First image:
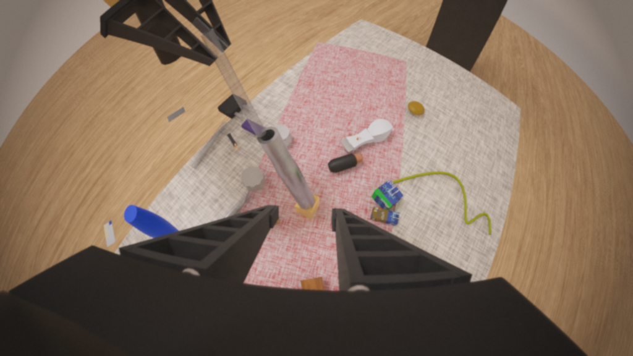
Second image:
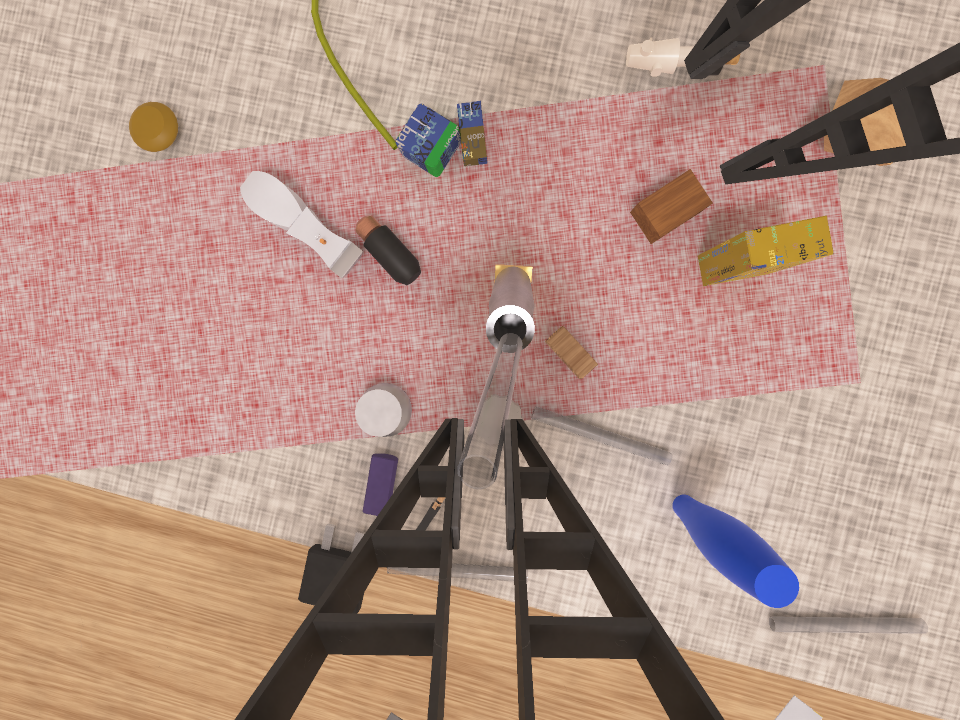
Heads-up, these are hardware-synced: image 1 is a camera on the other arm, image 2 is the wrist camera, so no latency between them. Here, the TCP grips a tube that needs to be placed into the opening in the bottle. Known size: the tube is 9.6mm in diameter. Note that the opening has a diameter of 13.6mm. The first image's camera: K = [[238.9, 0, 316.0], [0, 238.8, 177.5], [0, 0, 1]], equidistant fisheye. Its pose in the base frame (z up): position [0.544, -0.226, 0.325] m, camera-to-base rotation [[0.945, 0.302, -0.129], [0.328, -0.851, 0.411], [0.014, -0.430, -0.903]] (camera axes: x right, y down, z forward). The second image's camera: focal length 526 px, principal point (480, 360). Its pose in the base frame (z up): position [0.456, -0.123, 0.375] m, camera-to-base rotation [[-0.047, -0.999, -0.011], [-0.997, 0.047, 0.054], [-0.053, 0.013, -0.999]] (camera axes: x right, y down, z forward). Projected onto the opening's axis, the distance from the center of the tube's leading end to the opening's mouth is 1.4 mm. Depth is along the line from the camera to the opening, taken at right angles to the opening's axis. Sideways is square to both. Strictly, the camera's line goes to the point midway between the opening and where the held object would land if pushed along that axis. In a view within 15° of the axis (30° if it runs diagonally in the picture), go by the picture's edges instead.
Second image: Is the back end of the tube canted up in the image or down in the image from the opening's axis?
Down

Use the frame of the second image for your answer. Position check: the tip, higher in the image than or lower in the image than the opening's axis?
Lower

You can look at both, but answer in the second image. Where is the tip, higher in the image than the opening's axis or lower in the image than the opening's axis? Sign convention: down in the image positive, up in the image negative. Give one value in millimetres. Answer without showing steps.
5.9

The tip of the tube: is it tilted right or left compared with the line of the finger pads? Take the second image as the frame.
Right

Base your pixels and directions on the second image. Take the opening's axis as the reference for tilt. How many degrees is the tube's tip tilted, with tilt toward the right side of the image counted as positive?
4°

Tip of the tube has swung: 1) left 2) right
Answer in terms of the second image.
2
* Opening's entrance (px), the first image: (267, 134)
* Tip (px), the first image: (261, 133)
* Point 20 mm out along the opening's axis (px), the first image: (258, 119)
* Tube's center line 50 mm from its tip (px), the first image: (236, 87)
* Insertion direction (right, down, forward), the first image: [0.23, 0.52, 0.82]
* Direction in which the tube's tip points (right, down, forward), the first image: [0.25, 0.59, 0.77]
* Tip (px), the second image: (510, 344)
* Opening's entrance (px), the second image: (510, 329)
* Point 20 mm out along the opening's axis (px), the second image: (509, 341)
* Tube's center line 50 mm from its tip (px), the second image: (498, 391)
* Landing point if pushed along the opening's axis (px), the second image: (510, 343)
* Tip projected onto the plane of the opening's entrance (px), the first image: (262, 134)
